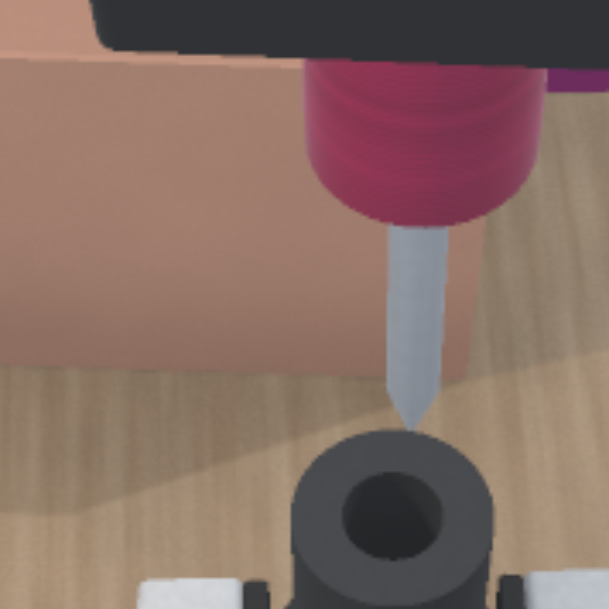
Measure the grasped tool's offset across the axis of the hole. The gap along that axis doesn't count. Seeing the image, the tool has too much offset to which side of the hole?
The right
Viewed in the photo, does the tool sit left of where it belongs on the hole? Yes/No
No
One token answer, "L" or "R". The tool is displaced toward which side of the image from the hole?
R
